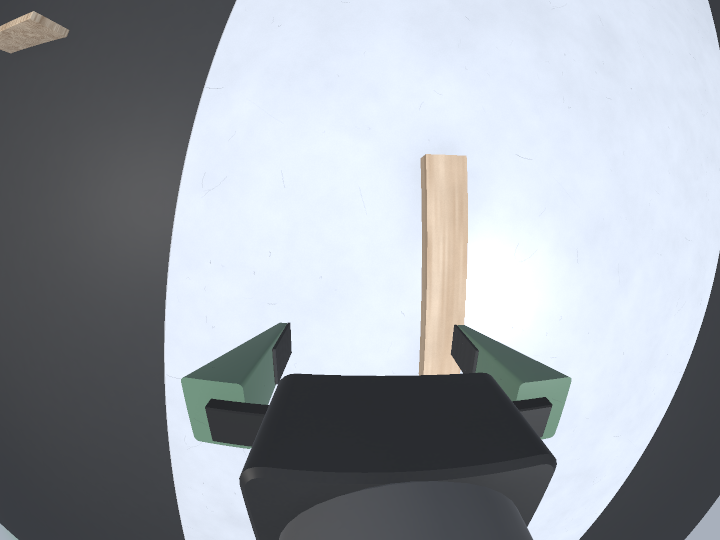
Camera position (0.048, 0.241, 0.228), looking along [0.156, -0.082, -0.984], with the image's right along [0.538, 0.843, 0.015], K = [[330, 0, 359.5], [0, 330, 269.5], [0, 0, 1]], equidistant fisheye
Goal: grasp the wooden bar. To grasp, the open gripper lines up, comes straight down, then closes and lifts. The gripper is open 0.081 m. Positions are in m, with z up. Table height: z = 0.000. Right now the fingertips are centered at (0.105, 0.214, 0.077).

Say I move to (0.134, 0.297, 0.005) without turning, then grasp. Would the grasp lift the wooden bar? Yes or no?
No

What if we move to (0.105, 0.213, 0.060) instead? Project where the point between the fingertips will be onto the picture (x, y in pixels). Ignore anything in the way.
(368, 330)

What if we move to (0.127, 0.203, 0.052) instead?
(373, 362)

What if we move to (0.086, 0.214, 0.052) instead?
(351, 295)

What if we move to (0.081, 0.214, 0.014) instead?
(348, 275)
